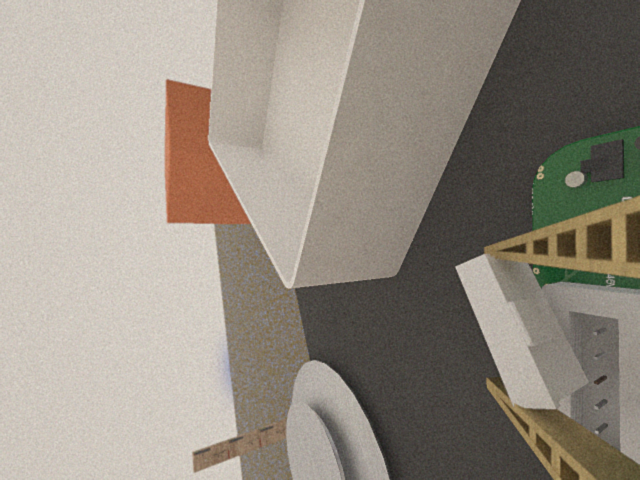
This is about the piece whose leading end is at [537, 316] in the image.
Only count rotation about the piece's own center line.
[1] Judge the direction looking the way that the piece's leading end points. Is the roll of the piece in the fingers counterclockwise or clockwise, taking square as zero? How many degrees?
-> counterclockwise, 25°
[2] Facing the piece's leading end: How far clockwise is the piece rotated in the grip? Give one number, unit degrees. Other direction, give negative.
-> +25
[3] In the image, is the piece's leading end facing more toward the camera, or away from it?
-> away
